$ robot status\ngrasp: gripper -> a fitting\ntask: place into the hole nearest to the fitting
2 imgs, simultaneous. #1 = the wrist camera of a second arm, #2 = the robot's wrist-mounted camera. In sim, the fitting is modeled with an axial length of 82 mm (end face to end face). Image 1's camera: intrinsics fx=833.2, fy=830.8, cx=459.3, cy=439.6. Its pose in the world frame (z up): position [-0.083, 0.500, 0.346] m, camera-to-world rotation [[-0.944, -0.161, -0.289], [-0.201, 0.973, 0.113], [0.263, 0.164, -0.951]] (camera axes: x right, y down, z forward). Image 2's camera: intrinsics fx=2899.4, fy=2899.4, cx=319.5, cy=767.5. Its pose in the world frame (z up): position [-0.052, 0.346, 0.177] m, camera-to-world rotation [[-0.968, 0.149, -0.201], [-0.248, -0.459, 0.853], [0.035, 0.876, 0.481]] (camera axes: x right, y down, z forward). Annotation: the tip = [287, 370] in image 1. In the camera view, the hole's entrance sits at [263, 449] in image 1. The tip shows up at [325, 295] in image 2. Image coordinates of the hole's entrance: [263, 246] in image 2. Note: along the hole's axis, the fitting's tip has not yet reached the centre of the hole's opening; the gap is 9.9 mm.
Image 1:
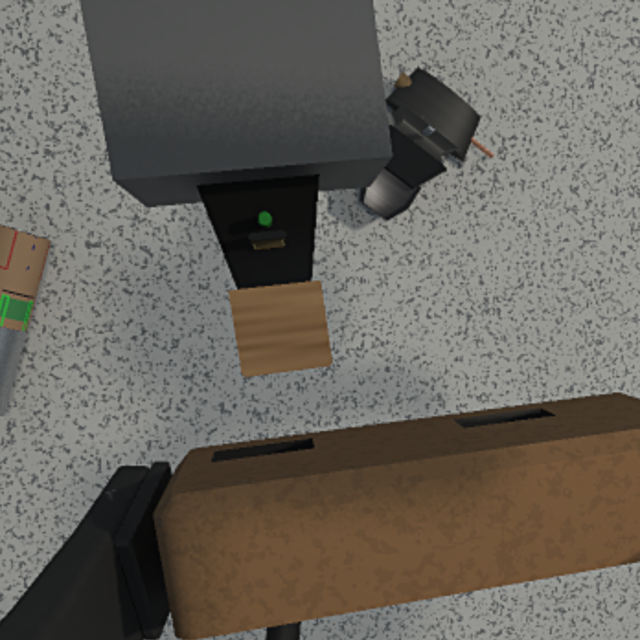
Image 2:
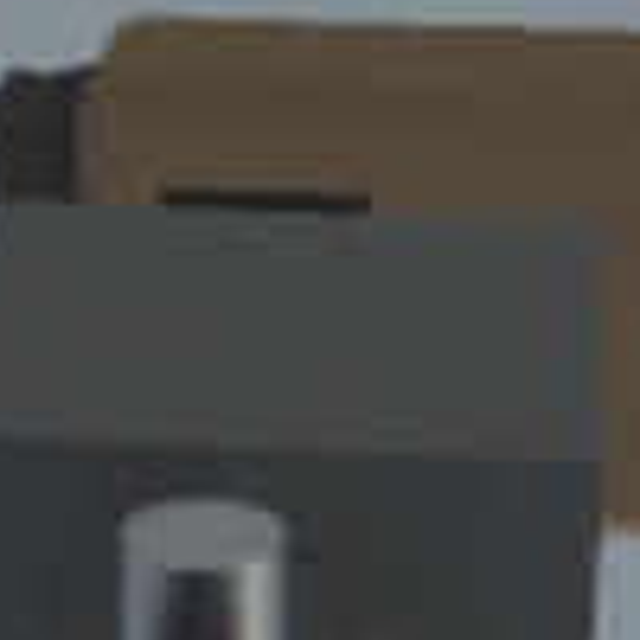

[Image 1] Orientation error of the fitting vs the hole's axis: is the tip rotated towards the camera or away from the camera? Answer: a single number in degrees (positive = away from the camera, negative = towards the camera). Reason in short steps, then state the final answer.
If it were straight, the fitting would be seen about 84° from end-on
It's seen about 86° from end-on
Its tail end leans 86 - 84 = 2° away from the camera, so its tip points towards the camera
So: -2
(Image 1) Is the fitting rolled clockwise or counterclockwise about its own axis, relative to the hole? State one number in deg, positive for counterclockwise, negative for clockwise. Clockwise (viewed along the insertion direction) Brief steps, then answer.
Across its tip, its midline runs from [245, 375] to [329, 364]
Matched to the hole, that would run from [245, 375] to [329, 364]
So it's rolled about 0°
So: 0
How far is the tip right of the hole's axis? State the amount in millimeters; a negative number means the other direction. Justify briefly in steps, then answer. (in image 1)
Tip at [287, 370], hole at [263, 449]
Gap along the axis ≈ 9.9 mm
Pushed straight in, it lands at [298, 444]
Its miss has a component of 34.9 px right
Scale that way ≈ 7.75 px/mm
Offset = 34.9 / 7.75 = 4.5 mm
So: 4.5
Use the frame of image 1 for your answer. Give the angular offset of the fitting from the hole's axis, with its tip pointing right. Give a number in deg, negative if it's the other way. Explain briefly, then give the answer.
Tip at [287, 370]
30 mm back along its center line: [251, 130]
If it were straight, that would be at [254, 128]
The difference has a component of 3.7 px left
At about 8.29 px/mm, that's 3.7 / 8.29 = 0.4 mm
Its tail end leans asin(0.4 / 30) = 1° that way, so its tip points right
So: 1
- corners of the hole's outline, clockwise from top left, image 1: [214, 451], [312, 438], [315, 448], [210, 462]
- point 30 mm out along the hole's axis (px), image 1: [229, 214]
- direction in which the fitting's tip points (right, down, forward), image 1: [0.12, 0.98, 0.18]
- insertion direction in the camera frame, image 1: [0.09, 0.97, 0.21]
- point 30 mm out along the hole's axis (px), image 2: [221, 433]
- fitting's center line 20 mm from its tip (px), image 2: [299, 412]
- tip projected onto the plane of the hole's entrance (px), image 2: [334, 239]
